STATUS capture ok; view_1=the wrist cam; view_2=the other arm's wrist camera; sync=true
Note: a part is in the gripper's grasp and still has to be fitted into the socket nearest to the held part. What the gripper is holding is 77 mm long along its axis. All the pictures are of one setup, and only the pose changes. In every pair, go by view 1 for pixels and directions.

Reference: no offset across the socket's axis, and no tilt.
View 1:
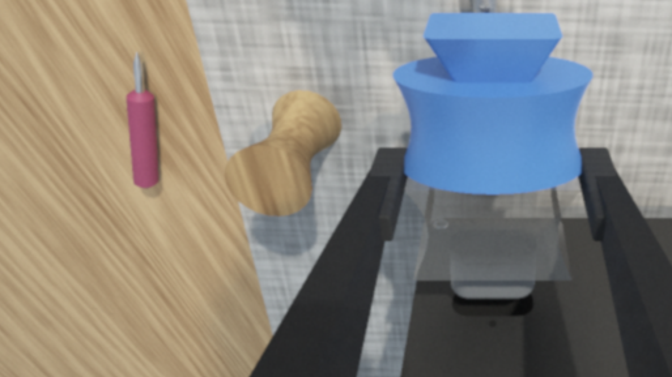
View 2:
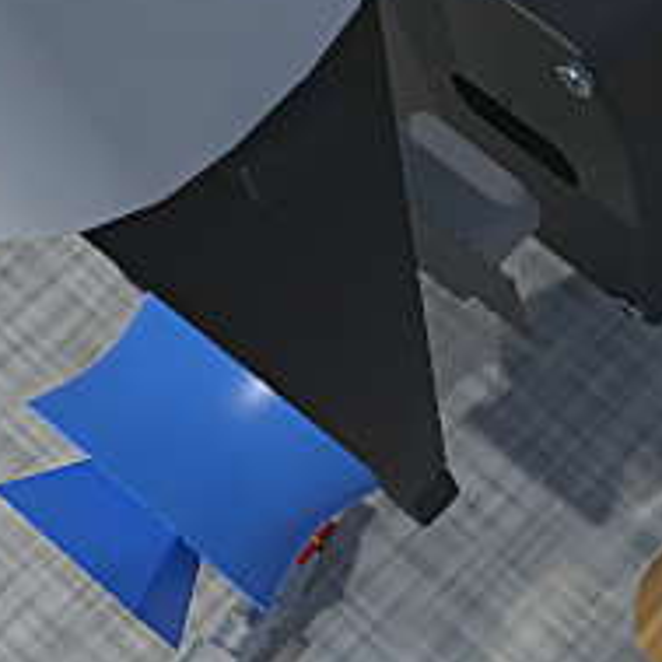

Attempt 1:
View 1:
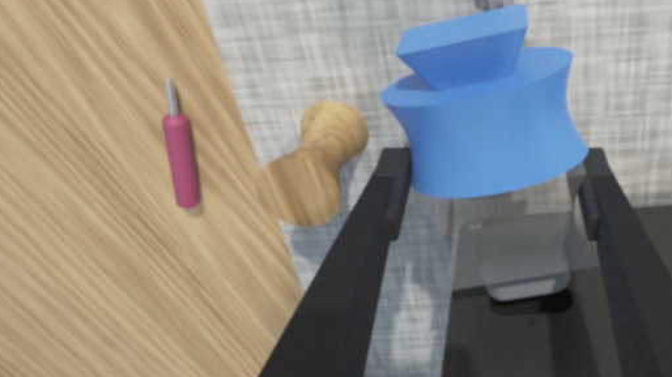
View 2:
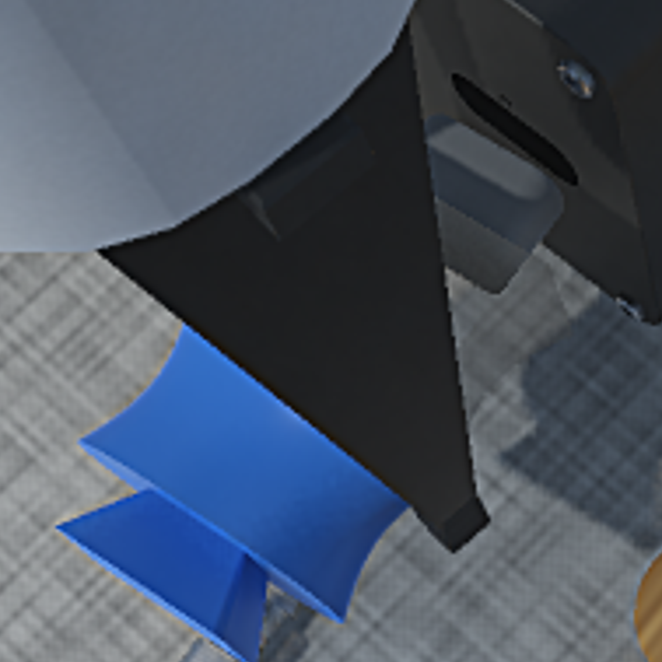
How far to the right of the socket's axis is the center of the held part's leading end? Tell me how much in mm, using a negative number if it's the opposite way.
-0.2

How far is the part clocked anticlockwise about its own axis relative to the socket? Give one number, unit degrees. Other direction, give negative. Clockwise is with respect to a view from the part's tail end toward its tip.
1.6

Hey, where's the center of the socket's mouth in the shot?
x=531, y=299

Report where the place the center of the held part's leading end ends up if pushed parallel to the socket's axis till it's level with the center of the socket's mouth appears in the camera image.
x=529, y=293
